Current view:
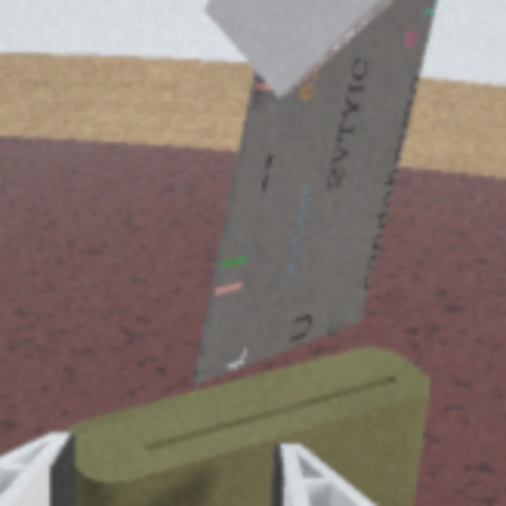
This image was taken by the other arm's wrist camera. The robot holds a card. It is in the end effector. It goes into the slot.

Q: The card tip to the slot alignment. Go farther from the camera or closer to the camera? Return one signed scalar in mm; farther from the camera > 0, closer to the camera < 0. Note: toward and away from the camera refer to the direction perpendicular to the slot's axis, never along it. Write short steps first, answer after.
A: Tip at [285, 349], slot at [277, 411]
Gap along the axis ≈ 14.6 mm
Pushed straight in, it lands at [283, 417]
Its miss has a component of 5.6 px closer to the camera
Scale that way ≈ 2.83 px/mm
Offset = 5.6 / 2.83 = 2.0 mm
=> 2.0

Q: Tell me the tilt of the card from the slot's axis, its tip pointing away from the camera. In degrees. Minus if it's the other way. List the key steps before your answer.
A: If it were straight, the card would be seen about 61° from end-on
It's seen about 68° from end-on
Its top leans 68 - 61 = 7° farther from the camera, so its tip points closer to the camera
=> -7

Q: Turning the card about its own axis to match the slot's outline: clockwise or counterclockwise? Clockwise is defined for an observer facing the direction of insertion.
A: Clockwise

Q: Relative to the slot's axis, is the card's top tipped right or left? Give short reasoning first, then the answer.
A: Tip at [285, 349]
50 mm back along its center line: [346, 80]
If it were straight, that would be at [296, 80]
The difference has a component of 51.5 px right
At about 6.06 px/mm, that's 51.5 / 6.06 = 8.5 mm
Its top leans asin(8.5 / 50) = 10° that way, so its tip points left
=> Right
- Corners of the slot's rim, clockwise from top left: [145, 444], [390, 376], [395, 381], [149, 450]
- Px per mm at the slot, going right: 5.2
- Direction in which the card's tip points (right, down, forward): [-0.19, 0.89, 0.41]
